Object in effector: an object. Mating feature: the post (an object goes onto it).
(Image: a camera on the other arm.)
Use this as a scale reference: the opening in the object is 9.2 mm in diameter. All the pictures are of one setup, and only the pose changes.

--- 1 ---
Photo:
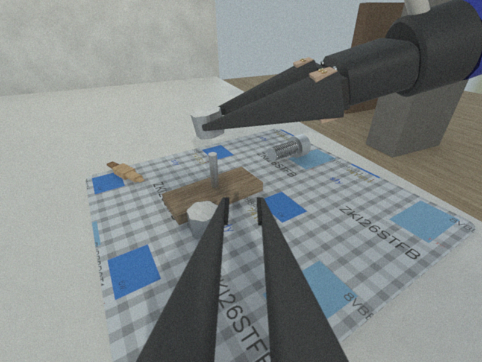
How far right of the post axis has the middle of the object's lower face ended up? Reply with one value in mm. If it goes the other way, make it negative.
0.4
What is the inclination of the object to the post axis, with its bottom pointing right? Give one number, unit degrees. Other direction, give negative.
9.5
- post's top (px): [212, 154]

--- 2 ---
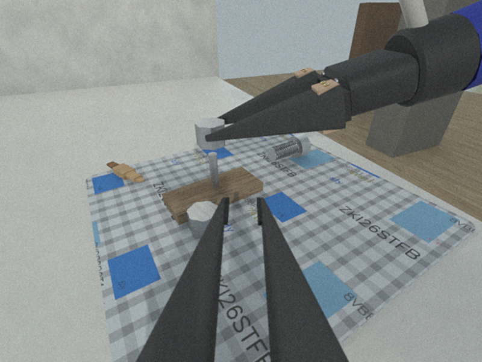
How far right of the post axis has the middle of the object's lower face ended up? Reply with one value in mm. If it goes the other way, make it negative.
0.0
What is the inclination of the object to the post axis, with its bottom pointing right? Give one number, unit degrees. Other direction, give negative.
0.0
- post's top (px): [212, 154]

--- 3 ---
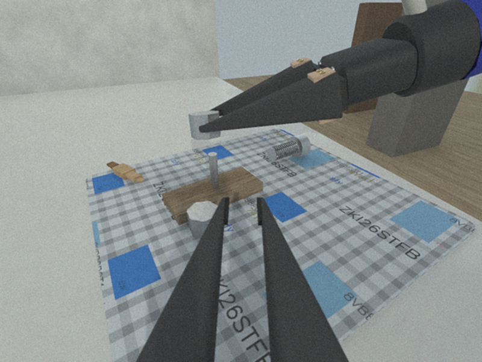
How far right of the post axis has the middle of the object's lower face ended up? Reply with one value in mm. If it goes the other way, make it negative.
-4.4
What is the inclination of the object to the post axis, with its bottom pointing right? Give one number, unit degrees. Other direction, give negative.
1.2
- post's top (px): [212, 154]
